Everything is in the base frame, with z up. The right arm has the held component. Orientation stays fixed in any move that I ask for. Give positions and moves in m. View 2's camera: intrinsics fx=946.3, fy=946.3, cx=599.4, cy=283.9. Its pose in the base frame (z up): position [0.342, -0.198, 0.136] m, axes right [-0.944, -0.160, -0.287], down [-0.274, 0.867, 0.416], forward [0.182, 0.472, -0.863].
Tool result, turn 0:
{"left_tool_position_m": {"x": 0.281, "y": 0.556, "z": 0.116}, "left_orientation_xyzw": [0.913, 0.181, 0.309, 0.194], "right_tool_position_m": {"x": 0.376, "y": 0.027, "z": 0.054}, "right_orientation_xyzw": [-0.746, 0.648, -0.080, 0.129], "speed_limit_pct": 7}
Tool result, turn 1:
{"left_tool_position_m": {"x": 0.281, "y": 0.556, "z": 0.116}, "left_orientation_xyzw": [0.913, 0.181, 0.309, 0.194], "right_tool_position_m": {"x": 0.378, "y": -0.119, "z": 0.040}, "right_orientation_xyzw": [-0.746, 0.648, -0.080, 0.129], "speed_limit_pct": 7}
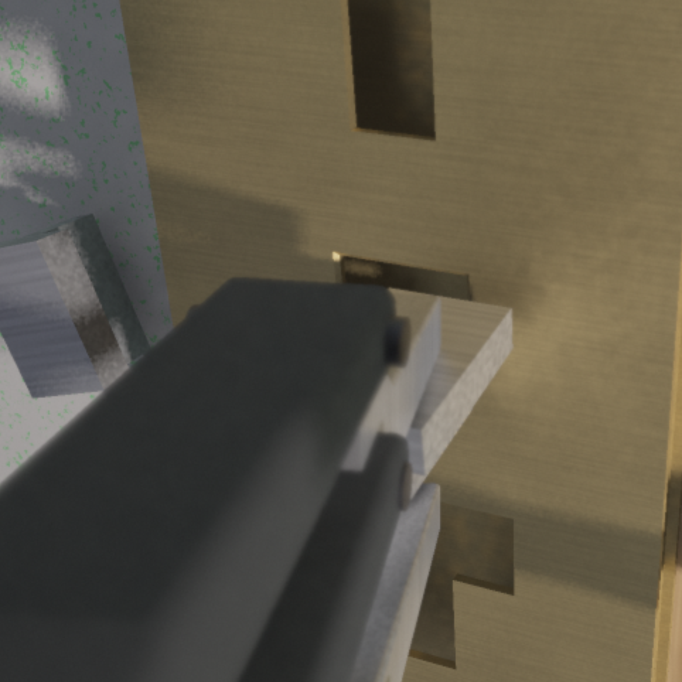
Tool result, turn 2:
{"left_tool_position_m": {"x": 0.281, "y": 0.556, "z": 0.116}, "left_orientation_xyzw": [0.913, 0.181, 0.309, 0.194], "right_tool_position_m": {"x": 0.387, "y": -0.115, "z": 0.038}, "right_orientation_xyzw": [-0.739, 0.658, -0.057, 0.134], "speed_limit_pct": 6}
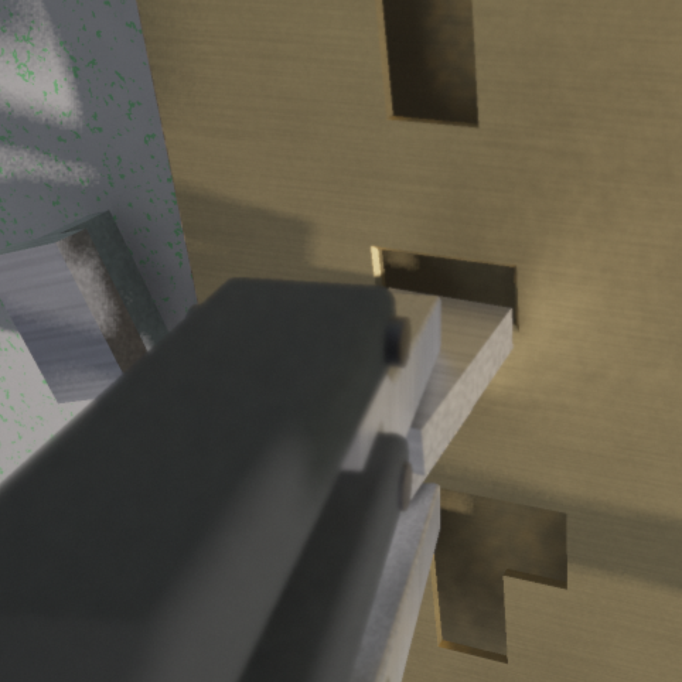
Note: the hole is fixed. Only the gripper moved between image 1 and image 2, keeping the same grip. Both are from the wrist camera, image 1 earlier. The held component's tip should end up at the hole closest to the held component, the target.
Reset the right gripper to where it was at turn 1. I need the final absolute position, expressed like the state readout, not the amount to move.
{"x": 0.378, "y": -0.119, "z": 0.040}
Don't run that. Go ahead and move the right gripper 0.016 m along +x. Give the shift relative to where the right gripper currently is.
{"x": 0.016, "y": 0.000, "z": 0.000}
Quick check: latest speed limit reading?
6%
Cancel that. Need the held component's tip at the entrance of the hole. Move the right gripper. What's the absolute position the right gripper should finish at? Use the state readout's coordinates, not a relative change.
{"x": 0.389, "y": -0.118, "z": 0.036}
